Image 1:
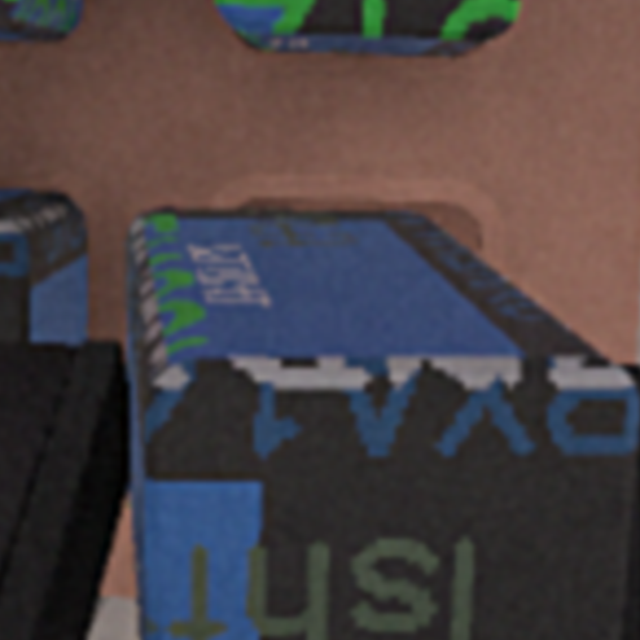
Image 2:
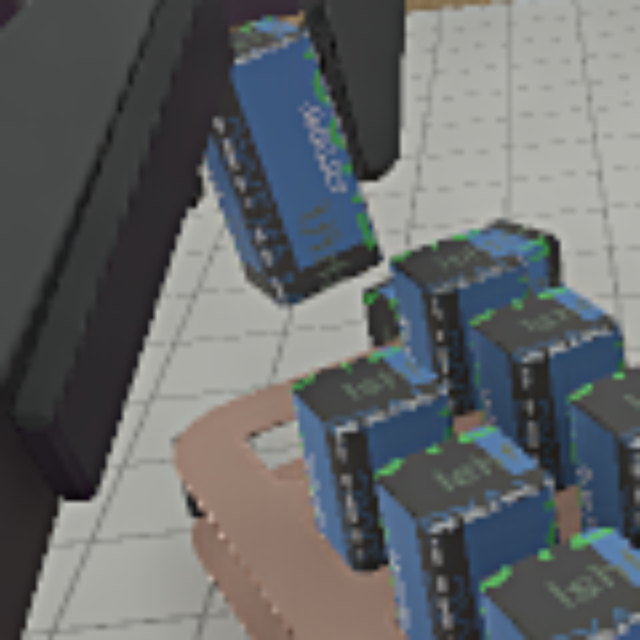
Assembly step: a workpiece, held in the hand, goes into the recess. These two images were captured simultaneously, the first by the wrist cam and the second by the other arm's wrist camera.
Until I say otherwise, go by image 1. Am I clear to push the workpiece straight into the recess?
Not yet. Swing the workpiece's rear end 7.2° left and 4.6° up in the image, pivoting on its tip. Move the workpiece 5.2 mm right and 1.9 mm down in the image. Then push it straight in.
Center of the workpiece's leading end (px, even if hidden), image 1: [285, 365]
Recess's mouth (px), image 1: [353, 328]
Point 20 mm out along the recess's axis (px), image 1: [357, 361]
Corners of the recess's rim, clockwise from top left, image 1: [227, 196], [483, 204], [473, 454], [226, 449]
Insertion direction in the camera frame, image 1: [-0.06, -0.25, 0.97]
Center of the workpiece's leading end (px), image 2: [315, 271]
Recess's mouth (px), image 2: [315, 436]
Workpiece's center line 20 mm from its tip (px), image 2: [281, 173]
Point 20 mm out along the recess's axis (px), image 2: [298, 344]
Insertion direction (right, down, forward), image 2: [0.10, 0.92, 0.37]
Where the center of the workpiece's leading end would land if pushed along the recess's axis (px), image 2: [344, 430]
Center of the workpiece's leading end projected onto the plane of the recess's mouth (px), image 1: [293, 307]
